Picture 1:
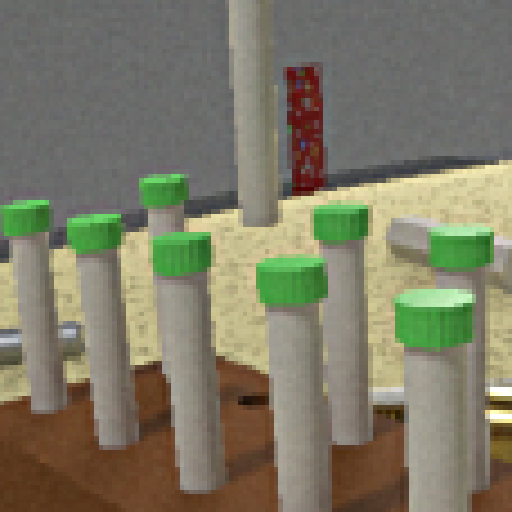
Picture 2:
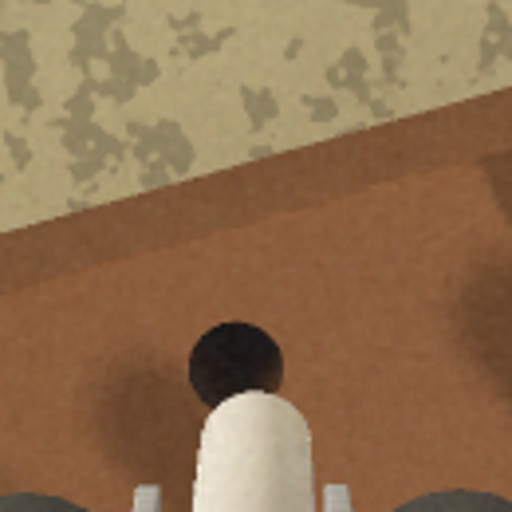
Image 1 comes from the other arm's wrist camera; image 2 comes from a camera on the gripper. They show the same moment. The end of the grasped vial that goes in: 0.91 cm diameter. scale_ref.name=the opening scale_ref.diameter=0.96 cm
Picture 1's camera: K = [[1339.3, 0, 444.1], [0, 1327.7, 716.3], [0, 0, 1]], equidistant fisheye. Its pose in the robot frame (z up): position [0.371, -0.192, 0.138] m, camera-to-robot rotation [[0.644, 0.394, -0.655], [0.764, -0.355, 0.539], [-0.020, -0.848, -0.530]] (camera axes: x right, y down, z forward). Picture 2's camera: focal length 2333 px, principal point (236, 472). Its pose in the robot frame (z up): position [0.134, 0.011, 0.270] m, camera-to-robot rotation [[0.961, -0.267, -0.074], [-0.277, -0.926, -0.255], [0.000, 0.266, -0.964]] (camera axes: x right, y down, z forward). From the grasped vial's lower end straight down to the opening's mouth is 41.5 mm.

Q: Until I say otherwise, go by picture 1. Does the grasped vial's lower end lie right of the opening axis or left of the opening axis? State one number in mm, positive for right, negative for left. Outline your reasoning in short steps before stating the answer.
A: Leading end at (261, 224), opening at (258, 400)
Gap along the axis ≈ 41.5 mm
Pushed straight in, it lands at (273, 400)
Its miss has a component of 15.4 px right
Scale that way ≈ 4.38 px/mm
Offset = 15.4 / 4.38 = 3.5 mm
Answer: +3.5

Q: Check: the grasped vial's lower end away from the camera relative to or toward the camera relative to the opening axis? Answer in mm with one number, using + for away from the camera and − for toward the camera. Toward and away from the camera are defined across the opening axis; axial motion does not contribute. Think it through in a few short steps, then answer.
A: Picture 1: leading end at (261, 224), opening at (258, 400)
Picture 2: leading end at (256, 442), opening at (236, 368)
Let g be the gap along the axis, d the offset away from picture 1's camera, and s the offset to the right in picture 1
s ≈ 3.5 mm
In picture 1 it looks 39.3 mm out along the axis: 0.95 g + 0.31 d = 39.3
In picture 2 it looks 1.6 mm across the axis (right is positive): -0.96 d + 0.27 s = 1.6
Solving: g = 41.6 mm, d = -0.7 mm
Answer: -0.7

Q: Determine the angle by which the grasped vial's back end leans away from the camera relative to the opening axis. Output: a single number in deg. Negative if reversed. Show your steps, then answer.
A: If it were straight, the grasped vial would be seen about 80° from end-on
It's seen about 81° from end-on
Its back end leans 81 - 80 = 1° away from the camera, so its leading end points toward the camera
Answer: +1

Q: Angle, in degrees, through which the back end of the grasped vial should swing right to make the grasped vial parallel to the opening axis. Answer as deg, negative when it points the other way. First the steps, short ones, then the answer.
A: Leading end at (261, 224)
30 mm back along its center line: (253, 90)
If it were straight, that would be at (253, 90)
The difference has a component of 0.6 px right
At about 4.72 px/mm, that's 0.6 / 4.72 = 0.1 mm
Its back end leans asin(0.1 / 30) = 0° that way
Answer: 0
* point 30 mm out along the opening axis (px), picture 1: (248, 274)
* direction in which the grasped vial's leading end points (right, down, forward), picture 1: [0.02, 0.86, 0.51]
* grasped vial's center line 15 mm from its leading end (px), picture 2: (254, 490)
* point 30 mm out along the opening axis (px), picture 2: (236, 444)
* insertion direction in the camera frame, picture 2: [0.00, -0.27, 0.96]
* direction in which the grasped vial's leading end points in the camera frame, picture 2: [0.02, -0.26, 0.97]
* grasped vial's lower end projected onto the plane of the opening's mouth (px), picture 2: (252, 337)

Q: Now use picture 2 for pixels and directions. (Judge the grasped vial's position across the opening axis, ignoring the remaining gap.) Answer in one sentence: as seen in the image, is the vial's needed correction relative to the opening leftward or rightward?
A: Its needed correction is leftward.
